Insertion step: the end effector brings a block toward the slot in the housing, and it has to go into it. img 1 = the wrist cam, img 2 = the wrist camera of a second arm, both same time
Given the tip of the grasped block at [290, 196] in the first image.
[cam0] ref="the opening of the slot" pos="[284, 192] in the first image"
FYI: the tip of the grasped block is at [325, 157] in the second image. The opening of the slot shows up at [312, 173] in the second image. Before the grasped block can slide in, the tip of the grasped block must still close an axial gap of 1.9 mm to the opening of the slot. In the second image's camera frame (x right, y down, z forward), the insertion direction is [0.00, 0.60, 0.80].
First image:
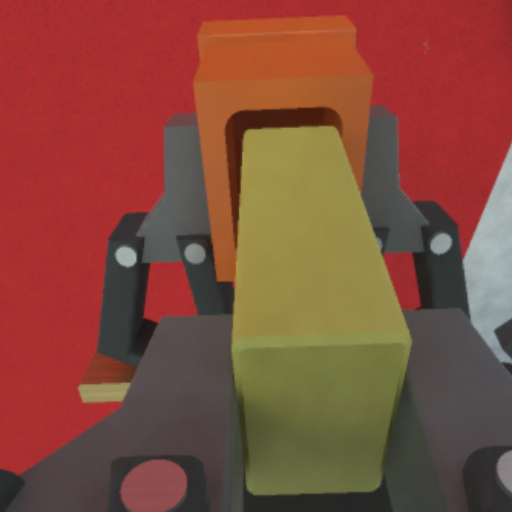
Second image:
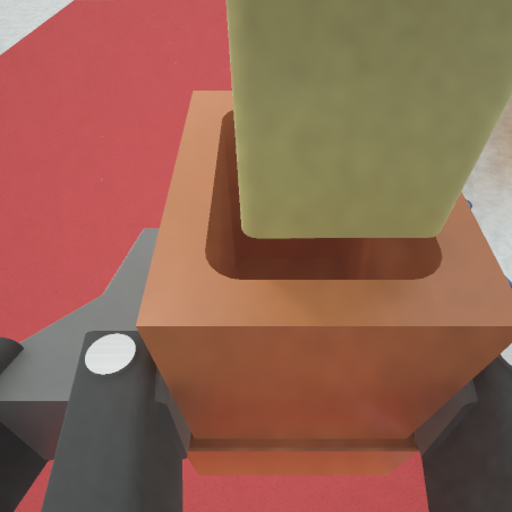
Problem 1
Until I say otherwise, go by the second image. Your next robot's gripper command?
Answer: It's lined up and straight, so slide it straight in.
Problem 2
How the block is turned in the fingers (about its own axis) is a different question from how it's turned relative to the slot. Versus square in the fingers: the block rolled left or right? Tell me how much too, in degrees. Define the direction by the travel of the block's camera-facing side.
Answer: 1 deg right
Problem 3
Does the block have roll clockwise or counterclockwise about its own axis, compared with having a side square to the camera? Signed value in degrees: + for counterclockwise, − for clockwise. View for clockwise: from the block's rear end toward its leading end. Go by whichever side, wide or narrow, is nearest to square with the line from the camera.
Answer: 11
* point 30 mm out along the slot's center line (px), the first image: [293, 282]
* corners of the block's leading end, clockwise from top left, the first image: [247, 132], [333, 129], [327, 251], [254, 253]
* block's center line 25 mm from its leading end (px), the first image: [299, 270]
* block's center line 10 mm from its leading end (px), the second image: [343, 38]
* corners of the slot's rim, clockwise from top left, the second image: [223, 106], [383, 106], [452, 279], [201, 279]
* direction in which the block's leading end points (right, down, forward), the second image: [0.00, 0.60, 0.80]
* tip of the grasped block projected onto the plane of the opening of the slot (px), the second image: [323, 174]
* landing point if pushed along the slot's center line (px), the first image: [290, 192]
